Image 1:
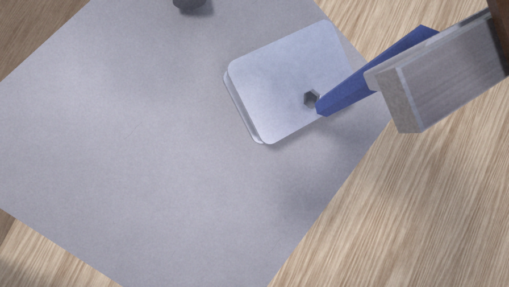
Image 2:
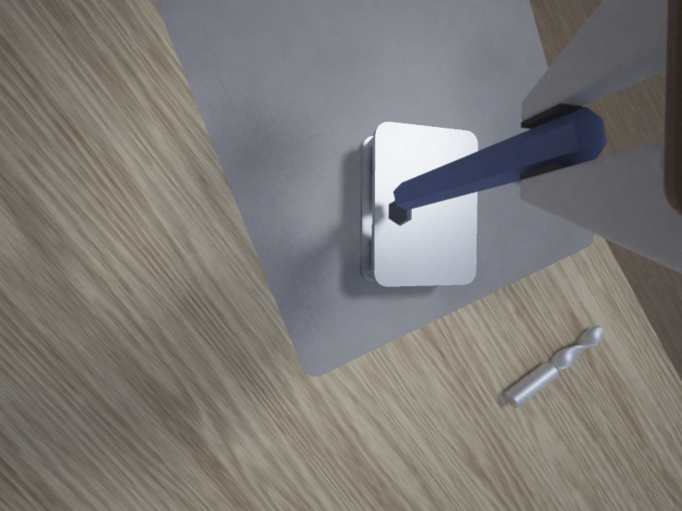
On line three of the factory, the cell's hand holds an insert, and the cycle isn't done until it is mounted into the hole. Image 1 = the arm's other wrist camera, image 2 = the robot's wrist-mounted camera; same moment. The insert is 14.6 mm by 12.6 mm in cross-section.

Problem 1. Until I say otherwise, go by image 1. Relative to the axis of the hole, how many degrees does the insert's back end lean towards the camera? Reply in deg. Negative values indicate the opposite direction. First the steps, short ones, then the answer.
If it were straight, the insert would be seen about 31° from end-on
It's seen about 27° from end-on
Its back end leans 31 - 27 = 4° closer to the camera, so its leading end points farther from the camera
=> 4
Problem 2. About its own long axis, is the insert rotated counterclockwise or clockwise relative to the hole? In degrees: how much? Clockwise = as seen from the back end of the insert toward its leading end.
Counterclockwise, 14°
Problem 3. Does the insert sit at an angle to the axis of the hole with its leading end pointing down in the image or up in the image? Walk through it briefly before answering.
Leading end at (323, 107)
30 mm back along its center line: (344, 94)
If it were straight, that would be at (350, 100)
The difference has a component of 7.9 px up in the image
At about 1.74 px/mm, that's 7.9 / 1.74 = 4.5 mm
Its back end leans asin(4.5 / 30) = 9° that way, so its leading end points down in the image
=> Down
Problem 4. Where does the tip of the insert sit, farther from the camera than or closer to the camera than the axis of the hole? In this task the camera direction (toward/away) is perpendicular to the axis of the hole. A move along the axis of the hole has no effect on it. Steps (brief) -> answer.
Image 1: leading end at (323, 107), hole at (312, 99)
Image 2: leading end at (403, 196), hole at (400, 211)
Let g be the gap along the axis, d the offset away from image 1's camera, and s the offset downward in image 1
s ≈ 7.8 mm
In image 1 it looks 5.8 mm out along the axis: 0.49 g + 0.87 d - 0.04 s = 5.8
In image 2 it looks 3.5 mm out along the axis: 0.42 g - 0.41 d - 0.81 s = 3.5
Solving: g = 19.5 mm, d = -4.0 mm
=> Closer
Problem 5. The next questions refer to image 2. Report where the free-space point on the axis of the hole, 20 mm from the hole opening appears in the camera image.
(416, 207)
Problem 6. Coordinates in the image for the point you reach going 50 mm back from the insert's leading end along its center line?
(480, 170)
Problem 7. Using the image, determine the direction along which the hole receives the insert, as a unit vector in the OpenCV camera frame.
[-0.25, -0.02, 0.97]
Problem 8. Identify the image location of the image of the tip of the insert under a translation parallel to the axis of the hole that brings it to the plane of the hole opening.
(389, 201)
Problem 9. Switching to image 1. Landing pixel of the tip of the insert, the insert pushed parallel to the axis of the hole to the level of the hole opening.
(310, 110)
